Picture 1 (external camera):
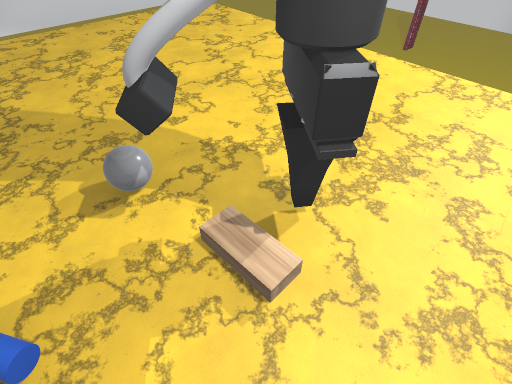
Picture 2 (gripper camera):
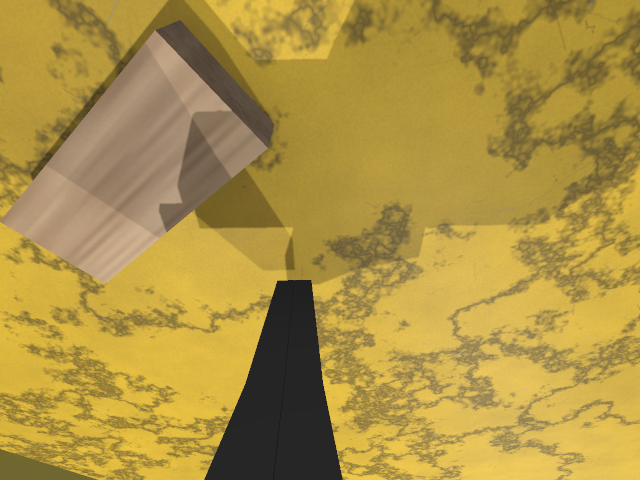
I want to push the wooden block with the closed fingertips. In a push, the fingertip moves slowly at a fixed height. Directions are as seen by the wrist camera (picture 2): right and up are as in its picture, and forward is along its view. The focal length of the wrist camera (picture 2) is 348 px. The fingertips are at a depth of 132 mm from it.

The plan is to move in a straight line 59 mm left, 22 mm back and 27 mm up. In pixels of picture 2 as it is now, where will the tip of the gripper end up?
(104, 216)

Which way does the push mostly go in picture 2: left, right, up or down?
left

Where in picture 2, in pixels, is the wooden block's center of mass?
(136, 173)

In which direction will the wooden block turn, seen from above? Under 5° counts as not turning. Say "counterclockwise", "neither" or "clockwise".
clockwise
